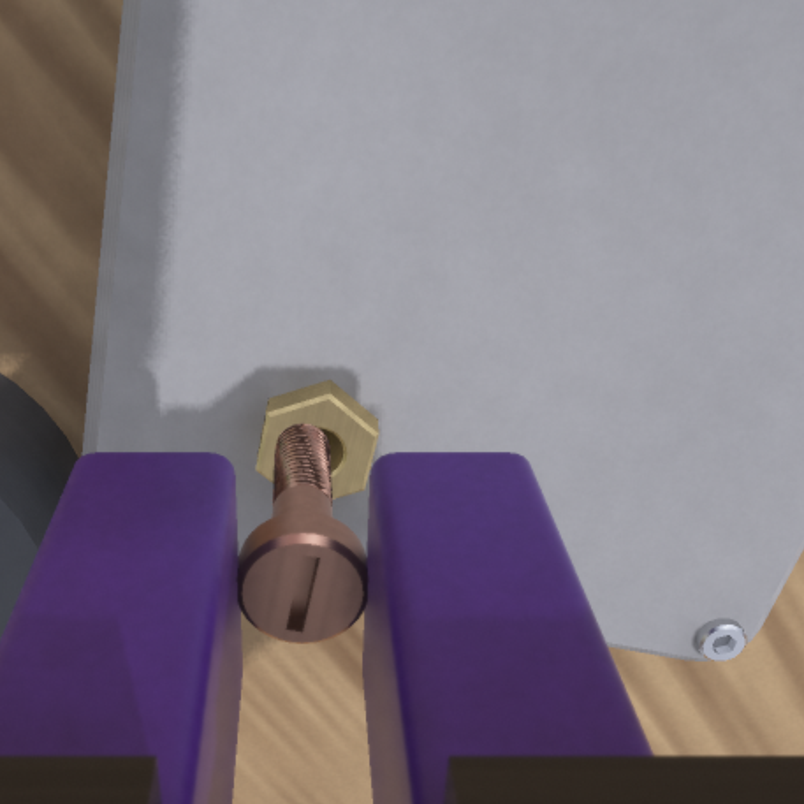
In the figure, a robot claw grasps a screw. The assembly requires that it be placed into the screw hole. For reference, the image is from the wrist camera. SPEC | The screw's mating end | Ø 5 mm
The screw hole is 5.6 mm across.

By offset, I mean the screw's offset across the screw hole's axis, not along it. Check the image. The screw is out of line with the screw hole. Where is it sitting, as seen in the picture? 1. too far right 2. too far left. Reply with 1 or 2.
2
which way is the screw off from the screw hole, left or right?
left
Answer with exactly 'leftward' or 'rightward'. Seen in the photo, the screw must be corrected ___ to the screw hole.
rightward
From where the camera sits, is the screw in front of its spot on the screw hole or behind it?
in front
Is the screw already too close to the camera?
Yes
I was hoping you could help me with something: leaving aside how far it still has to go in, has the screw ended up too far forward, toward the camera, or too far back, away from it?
forward
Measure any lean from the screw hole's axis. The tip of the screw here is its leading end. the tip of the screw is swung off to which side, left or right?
left
